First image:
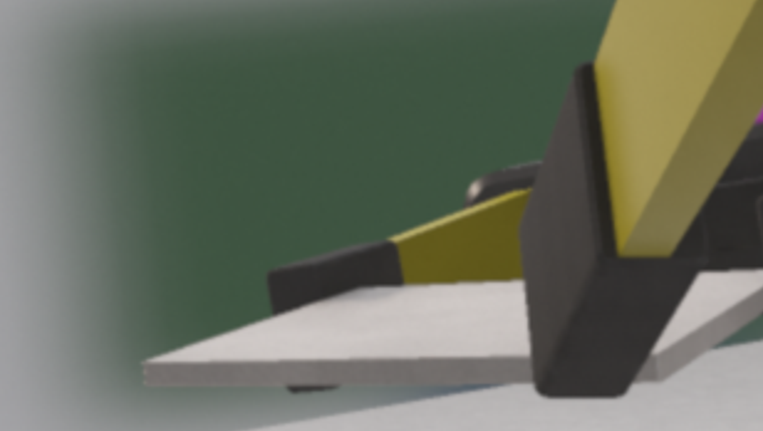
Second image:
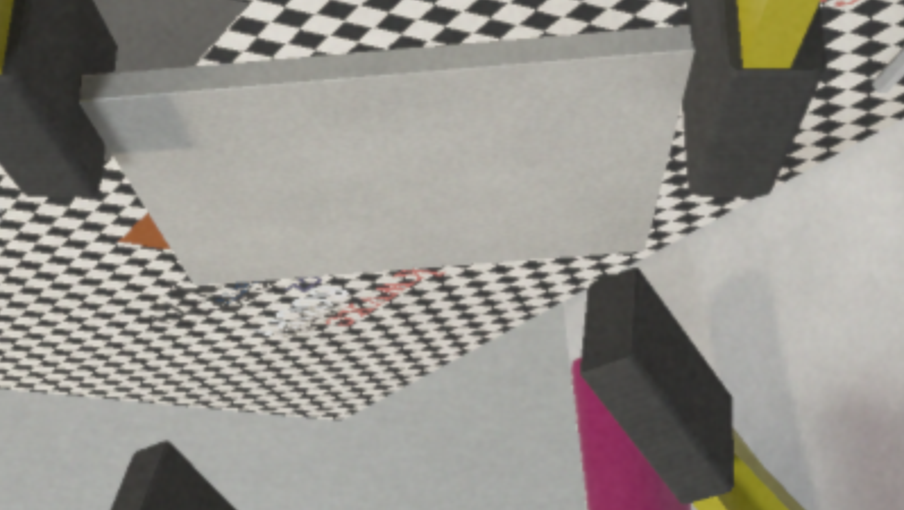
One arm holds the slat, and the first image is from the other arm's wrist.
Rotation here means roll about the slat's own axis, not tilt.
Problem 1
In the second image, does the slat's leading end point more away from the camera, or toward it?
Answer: away
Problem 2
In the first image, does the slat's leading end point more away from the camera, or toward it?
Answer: toward
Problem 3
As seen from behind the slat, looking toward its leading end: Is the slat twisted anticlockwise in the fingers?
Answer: yes
